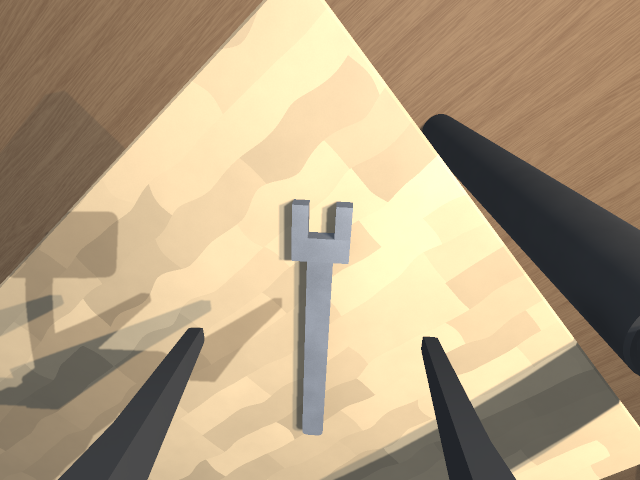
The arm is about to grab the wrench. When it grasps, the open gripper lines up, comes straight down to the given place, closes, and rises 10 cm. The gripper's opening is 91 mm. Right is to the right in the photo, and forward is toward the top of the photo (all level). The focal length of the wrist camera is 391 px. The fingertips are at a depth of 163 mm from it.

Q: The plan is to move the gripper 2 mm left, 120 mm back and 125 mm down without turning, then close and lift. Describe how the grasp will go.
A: It's held firmly, and lifts cleanly.
